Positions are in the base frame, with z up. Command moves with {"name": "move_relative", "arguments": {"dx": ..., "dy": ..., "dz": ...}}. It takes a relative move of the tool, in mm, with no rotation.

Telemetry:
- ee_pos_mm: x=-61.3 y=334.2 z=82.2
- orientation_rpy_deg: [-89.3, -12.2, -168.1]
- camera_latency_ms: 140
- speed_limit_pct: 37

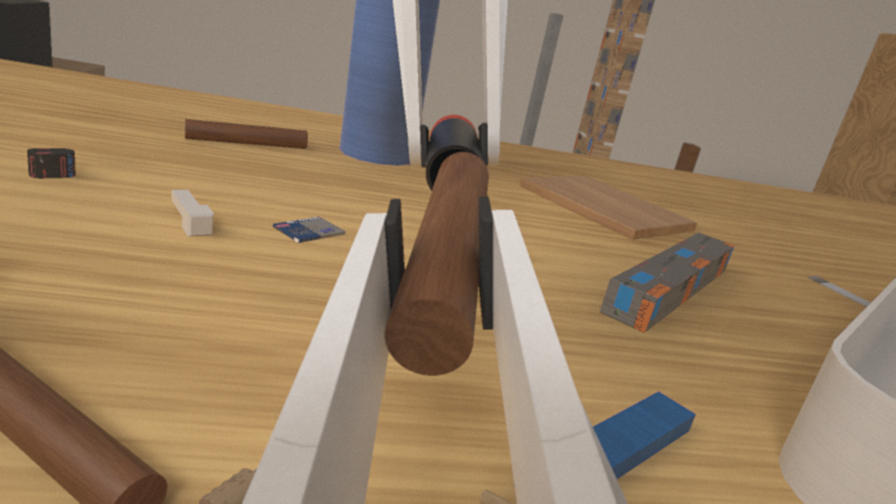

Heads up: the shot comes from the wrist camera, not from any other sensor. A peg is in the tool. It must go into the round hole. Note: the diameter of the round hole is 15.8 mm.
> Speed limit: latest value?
37%
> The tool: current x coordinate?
-61.3 mm
